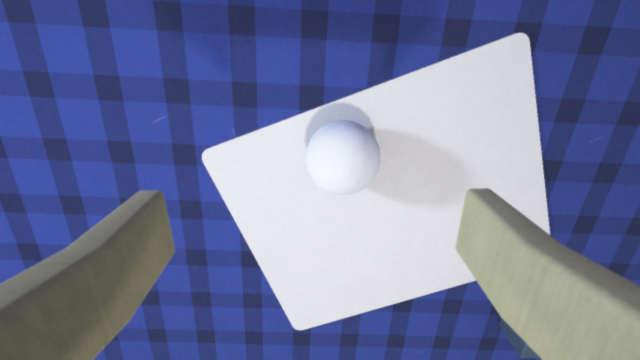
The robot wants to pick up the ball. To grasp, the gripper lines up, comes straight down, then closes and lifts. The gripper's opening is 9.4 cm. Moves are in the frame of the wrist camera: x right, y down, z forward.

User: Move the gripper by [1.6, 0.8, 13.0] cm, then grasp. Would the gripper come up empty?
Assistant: Yes.
